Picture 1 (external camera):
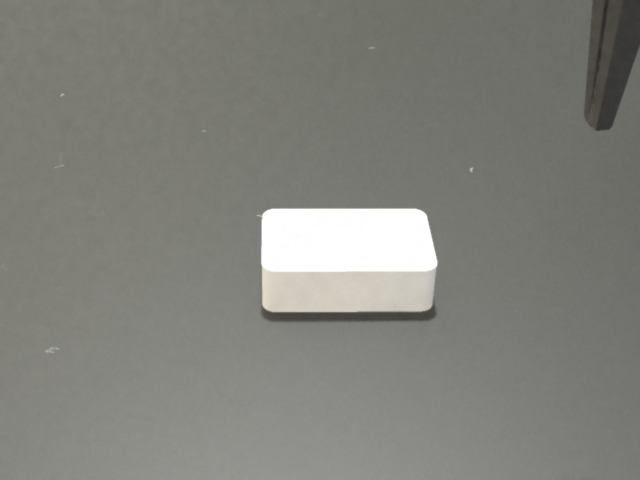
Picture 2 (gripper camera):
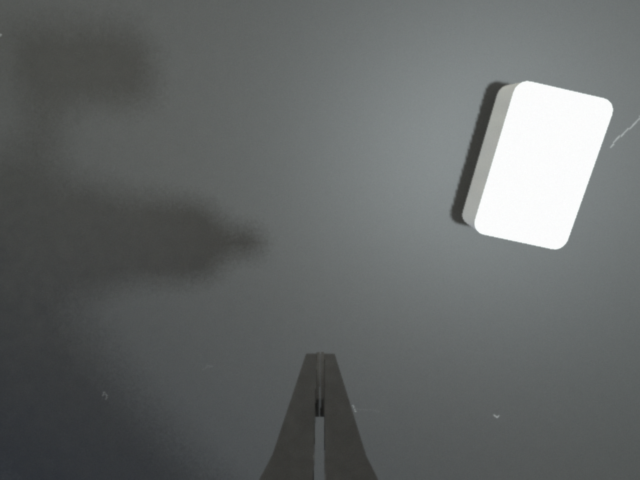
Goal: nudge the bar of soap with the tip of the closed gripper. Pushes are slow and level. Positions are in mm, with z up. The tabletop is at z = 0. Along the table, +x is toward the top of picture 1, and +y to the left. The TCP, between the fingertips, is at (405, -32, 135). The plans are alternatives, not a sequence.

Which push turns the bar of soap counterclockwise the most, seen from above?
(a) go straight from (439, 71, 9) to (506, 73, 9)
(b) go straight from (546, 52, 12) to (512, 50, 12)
(b)

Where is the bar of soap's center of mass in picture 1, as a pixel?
(346, 258)

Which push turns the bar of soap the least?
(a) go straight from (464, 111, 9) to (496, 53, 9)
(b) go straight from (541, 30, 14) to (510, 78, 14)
(a)

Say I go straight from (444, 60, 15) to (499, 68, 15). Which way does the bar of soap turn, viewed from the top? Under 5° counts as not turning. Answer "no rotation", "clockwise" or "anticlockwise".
clockwise

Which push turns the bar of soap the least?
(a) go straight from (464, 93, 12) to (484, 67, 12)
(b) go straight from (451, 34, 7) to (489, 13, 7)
(a)
